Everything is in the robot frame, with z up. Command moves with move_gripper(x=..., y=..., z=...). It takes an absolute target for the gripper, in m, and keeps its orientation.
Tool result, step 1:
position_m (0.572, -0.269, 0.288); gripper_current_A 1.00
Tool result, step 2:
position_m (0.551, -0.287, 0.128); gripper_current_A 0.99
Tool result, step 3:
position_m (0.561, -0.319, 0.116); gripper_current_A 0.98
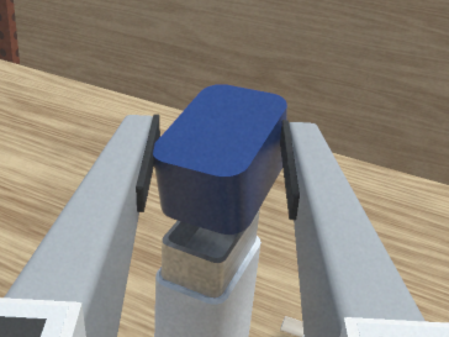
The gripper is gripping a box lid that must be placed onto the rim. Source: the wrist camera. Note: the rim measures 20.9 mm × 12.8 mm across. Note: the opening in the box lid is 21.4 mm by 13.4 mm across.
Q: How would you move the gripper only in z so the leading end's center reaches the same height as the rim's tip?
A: move_gripper(x=0.561, y=-0.319, z=0.106)
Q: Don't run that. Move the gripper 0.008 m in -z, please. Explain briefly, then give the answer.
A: Now at (0.561, -0.319, 0.116)
Move by (0.000, 0.000, -0.008)
x: 0.561 + 0.000 = 0.561
y: -0.319 + 0.000 = -0.319
z: 0.116 - 0.008 = 0.108
Answer: move_gripper(x=0.561, y=-0.319, z=0.108)
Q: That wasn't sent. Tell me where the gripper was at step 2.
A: (0.551, -0.287, 0.128)
